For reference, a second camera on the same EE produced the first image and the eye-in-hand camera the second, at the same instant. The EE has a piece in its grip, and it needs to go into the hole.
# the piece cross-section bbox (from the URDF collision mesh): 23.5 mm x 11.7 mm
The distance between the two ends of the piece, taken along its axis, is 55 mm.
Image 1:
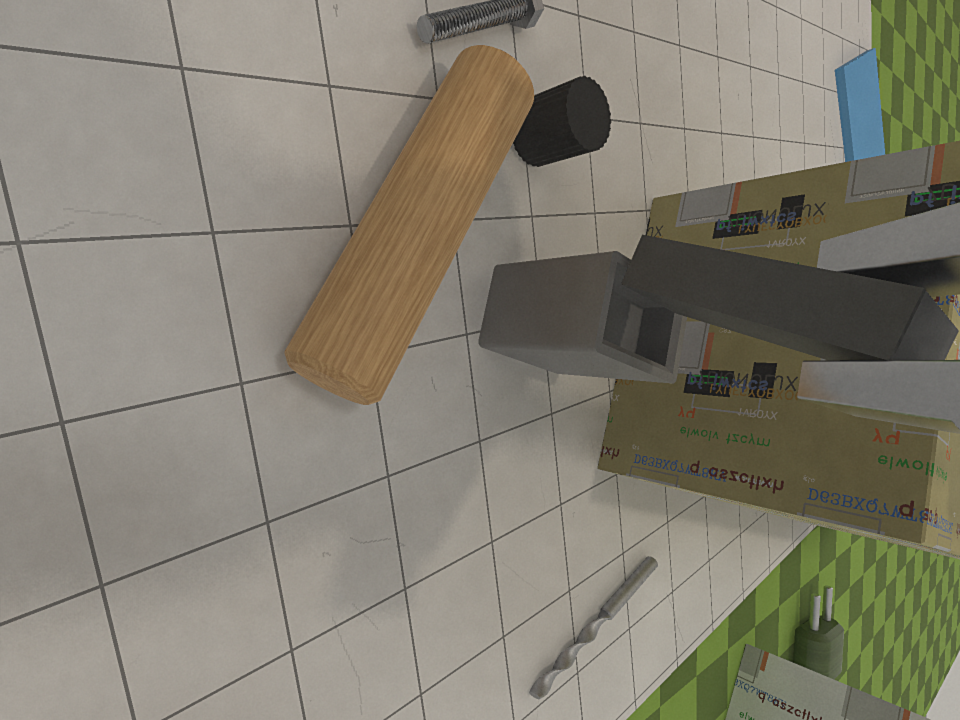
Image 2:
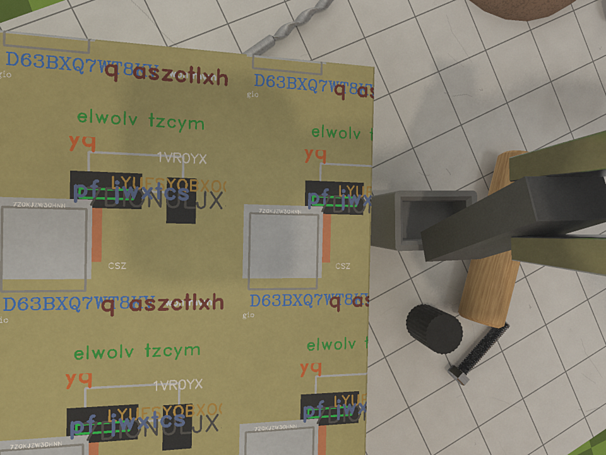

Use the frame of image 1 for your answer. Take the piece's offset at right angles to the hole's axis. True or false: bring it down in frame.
True
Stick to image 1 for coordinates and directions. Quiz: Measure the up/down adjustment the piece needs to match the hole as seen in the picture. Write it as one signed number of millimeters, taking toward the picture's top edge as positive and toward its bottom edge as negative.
-10.6 mm
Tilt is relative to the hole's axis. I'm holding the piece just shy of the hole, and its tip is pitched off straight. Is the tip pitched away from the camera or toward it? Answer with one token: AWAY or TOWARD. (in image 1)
AWAY
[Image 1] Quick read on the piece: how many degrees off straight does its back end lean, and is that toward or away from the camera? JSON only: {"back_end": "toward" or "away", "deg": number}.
{"back_end": "toward", "deg": 6}
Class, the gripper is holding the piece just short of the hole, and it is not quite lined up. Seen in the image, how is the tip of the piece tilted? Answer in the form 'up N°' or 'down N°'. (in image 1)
up 15°
